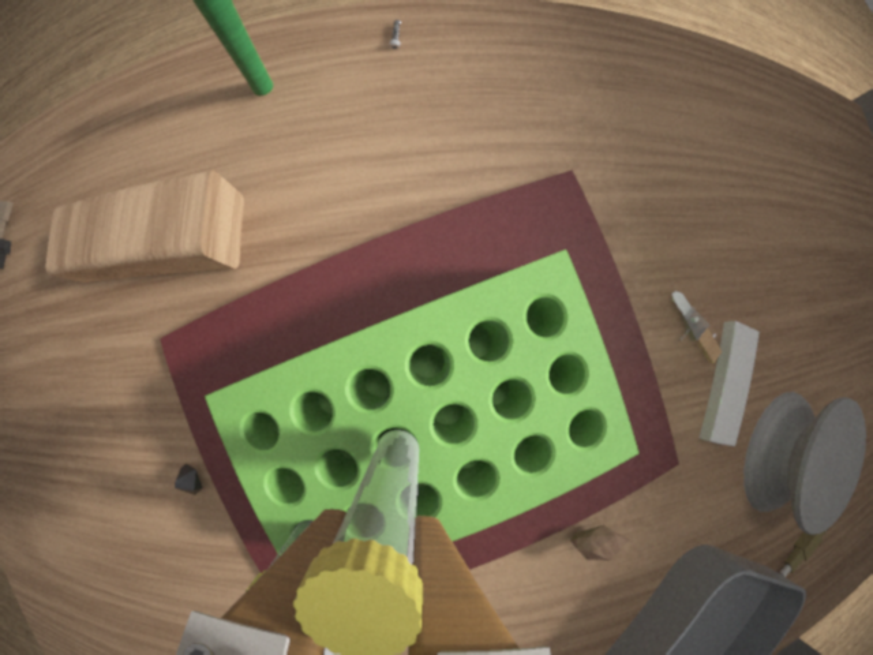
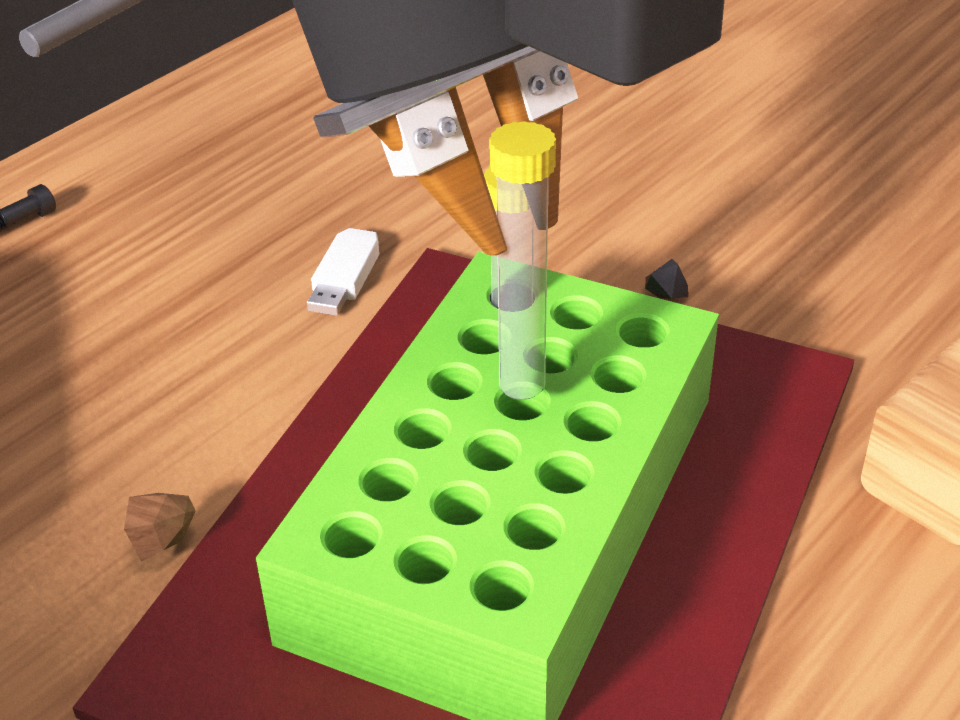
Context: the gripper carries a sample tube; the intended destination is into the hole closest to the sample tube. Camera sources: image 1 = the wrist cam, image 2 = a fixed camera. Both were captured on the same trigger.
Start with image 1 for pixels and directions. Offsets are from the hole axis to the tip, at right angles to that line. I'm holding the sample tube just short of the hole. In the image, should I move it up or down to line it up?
down
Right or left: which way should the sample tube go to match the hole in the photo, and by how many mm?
Left, 1.9 mm
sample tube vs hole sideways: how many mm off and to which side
1.9 mm, right
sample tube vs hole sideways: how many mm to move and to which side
1.9 mm, left
